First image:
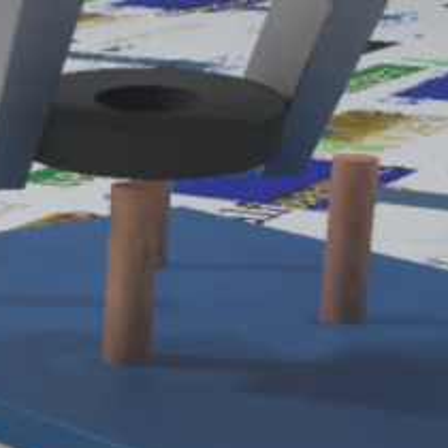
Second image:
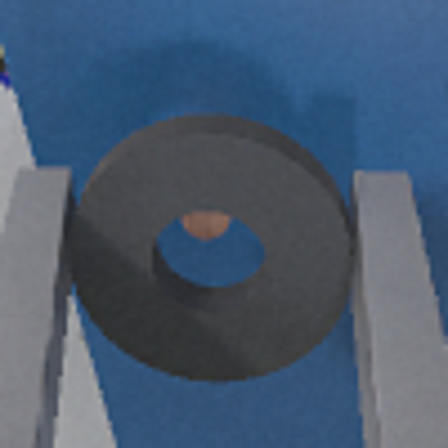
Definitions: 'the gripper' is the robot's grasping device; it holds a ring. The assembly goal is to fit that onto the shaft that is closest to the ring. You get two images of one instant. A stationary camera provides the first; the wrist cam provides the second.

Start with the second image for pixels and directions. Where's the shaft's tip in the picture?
x=205, y=216

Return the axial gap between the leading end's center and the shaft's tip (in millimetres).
5.4 mm

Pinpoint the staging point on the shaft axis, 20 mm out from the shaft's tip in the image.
x=201, y=292

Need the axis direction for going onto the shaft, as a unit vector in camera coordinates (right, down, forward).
[0.04, -0.28, 0.96]

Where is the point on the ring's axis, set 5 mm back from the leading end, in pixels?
x=209, y=259

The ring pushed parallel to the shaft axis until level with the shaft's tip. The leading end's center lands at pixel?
x=213, y=219

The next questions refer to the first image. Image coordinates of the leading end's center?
x=146, y=143

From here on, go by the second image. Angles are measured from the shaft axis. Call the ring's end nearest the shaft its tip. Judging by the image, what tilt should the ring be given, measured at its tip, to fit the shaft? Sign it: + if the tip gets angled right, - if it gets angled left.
-3.3°

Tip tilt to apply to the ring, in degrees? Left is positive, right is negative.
+3.3°

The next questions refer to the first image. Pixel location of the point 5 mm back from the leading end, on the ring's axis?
x=148, y=104

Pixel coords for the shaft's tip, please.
x=136, y=185

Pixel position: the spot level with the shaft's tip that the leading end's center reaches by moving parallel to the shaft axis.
x=144, y=185

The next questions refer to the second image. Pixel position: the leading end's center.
x=212, y=238

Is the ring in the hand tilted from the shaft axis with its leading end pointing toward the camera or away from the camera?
Toward

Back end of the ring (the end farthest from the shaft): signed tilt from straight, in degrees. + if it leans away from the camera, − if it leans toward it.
4.9°

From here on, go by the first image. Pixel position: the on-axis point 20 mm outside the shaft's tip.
x=144, y=27

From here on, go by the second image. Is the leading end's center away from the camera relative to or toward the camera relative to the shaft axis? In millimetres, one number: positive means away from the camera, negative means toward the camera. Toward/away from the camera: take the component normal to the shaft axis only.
+0.4
